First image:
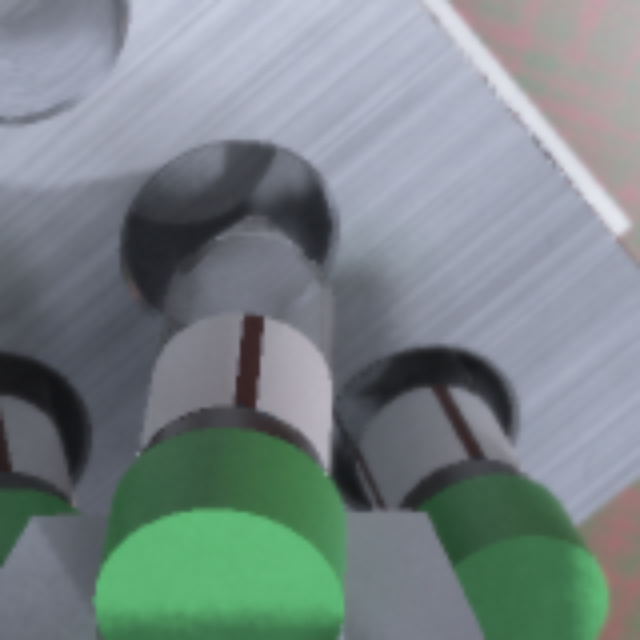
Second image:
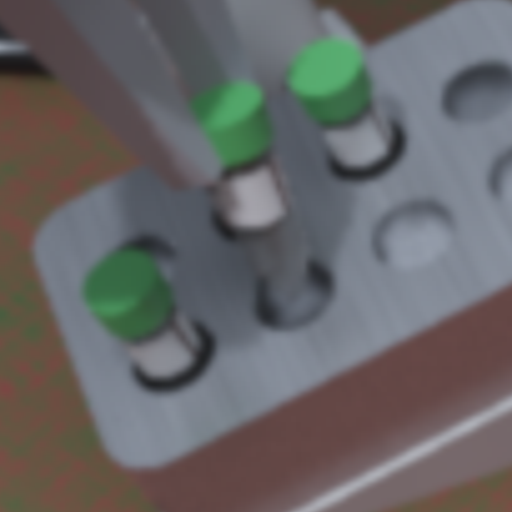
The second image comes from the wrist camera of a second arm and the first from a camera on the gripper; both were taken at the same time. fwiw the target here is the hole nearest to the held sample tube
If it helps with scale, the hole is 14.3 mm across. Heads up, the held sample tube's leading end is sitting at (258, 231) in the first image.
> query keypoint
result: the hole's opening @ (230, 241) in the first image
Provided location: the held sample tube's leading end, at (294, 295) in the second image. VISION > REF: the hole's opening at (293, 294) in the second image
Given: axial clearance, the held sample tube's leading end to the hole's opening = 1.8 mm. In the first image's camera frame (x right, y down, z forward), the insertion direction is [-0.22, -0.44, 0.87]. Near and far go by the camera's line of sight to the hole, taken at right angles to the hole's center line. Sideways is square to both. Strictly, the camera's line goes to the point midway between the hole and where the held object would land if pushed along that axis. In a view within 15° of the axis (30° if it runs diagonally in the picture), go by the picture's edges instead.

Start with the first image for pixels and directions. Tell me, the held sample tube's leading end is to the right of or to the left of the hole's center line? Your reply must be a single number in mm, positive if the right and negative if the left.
1.9

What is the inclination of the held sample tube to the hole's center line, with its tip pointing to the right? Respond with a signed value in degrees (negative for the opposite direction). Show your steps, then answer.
Tip at (258, 231)
30 mm back along its center line: (229, 511)
If it were straight, that would be at (375, 487)
The difference has a component of 143.9 px to the left
At about 18.62 px/mm, that's 143.9 / 18.62 = 7.7 mm
Its back end leans asin(7.7 / 30) = 15° that way, so its tip points to the right
Answer: 15

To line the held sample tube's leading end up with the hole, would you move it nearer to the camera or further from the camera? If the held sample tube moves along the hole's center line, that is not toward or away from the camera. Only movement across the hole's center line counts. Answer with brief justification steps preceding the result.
The first image: tip at (258, 231), hole at (230, 241)
The second image: tip at (294, 295), hole at (293, 294)
Let g be the gap along the axis, d the offset away from the first image's camera, and s the offset to the right in the first image
s ≈ 1.9 mm
In the first image it looks 0.1 mm out along the axis: 0.5 g + 0.86 d - 0.01 s = 0.1
In the second image it looks 0.1 mm across the axis (right is positive): -0.93 d - 0.37 s = 0.1
Solving: g = 1.7 mm, d = -0.9 mm
Answer: Further

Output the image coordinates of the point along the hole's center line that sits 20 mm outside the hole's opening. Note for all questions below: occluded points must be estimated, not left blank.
(298, 398)

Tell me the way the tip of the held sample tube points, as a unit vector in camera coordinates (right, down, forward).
[0.04, -0.49, 0.87]

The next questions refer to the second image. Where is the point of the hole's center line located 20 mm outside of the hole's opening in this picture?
(248, 221)

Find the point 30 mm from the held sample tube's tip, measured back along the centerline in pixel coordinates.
(237, 147)

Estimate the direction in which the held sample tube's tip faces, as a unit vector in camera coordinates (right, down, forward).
[0.19, 0.75, 0.64]

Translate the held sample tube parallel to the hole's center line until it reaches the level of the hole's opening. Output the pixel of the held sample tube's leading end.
(298, 302)

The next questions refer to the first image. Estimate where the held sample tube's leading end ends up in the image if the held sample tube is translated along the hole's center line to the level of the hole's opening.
(252, 219)
